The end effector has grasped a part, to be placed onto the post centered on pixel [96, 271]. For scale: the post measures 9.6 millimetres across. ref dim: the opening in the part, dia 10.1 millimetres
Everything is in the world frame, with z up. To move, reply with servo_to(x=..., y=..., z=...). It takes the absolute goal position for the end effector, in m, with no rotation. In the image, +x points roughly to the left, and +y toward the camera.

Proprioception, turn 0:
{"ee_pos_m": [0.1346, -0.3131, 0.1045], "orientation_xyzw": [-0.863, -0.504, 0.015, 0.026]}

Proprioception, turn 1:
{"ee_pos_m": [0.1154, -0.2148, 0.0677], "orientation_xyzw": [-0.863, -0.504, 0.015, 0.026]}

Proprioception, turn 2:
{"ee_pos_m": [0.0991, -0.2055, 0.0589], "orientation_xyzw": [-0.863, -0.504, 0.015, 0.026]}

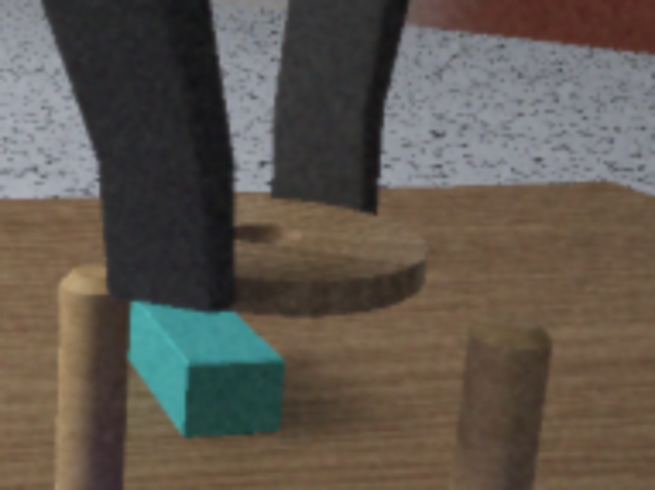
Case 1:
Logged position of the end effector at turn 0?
[0.1346, -0.3131, 0.1045]
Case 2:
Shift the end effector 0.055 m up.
servo_to(x=0.0991, y=-0.2055, z=0.1139)
